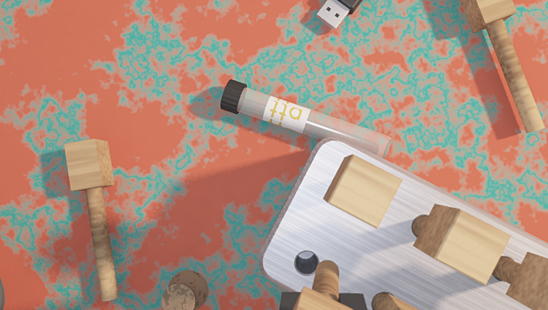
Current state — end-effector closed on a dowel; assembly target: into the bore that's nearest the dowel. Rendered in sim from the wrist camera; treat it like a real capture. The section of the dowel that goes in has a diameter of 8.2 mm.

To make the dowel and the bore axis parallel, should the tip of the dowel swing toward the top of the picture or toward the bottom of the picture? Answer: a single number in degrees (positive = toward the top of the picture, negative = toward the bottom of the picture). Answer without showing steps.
-1.8

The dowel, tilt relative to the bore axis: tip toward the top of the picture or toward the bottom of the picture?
up

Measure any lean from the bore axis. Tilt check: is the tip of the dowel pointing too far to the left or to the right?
right

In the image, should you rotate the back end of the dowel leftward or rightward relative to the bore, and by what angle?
Rightward, 5.5°

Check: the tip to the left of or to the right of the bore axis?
right

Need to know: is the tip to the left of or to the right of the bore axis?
right

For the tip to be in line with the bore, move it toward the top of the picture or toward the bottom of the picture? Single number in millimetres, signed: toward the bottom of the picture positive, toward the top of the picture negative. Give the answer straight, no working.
-1

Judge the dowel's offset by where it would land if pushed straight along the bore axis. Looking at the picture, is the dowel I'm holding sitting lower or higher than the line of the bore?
lower

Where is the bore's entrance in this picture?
(306, 263)

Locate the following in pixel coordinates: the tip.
(327, 271)

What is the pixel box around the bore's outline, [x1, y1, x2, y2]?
[295, 251, 318, 274]

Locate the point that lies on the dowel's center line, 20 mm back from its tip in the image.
(325, 287)

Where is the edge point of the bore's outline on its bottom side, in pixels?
(306, 274)

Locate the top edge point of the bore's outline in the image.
(306, 251)

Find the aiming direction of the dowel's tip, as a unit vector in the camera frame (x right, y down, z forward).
[0.15, 0.01, 0.99]

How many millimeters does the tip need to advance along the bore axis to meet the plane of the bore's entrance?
Hard to tell when looking along the axis: probably 0 to 16 mm. A side view would settle it.

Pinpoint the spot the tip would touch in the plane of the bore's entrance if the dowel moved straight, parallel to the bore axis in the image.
(325, 265)

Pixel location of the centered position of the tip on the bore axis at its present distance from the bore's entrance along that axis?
(307, 269)
